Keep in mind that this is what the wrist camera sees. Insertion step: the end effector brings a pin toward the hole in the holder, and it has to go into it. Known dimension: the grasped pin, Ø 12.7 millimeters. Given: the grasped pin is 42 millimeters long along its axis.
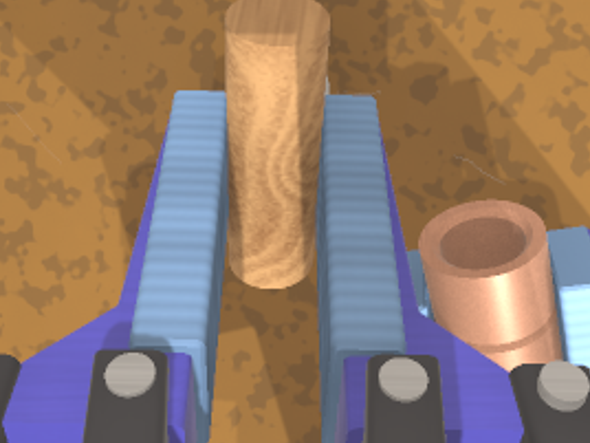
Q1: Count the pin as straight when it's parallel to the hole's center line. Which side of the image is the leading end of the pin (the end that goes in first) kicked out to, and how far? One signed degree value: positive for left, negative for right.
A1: 15°
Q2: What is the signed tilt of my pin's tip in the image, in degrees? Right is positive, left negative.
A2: -15°
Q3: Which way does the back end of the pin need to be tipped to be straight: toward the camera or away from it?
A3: The back end needs to be tipped away from the camera.
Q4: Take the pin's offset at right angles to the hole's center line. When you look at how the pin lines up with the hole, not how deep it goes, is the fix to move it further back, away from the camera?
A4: Yes
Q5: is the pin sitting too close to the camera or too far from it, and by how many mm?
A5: too close to the camera, 1.4 mm
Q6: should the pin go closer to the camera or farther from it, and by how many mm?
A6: farther from the camera, 1.4 mm
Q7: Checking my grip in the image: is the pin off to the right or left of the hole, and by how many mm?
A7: Left, 31.8 mm
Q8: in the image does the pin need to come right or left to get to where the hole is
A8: right
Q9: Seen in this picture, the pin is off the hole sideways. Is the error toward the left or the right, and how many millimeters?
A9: Toward the left, 31.8 mm
